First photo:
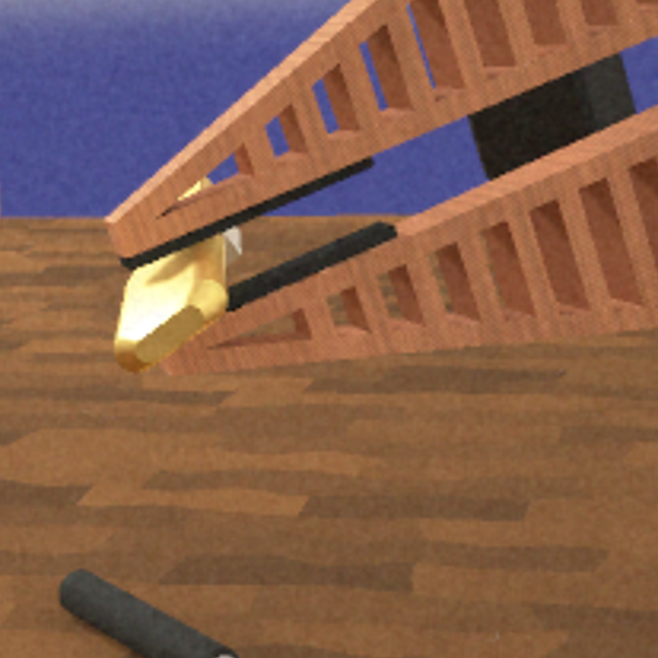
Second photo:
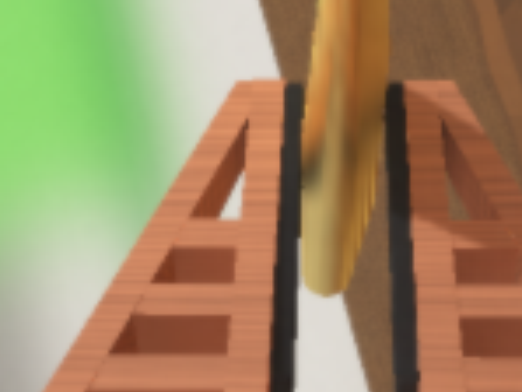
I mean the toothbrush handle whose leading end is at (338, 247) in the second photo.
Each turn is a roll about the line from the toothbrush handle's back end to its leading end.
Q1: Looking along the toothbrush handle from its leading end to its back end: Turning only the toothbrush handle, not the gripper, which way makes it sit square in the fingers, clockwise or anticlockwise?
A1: Clockwise
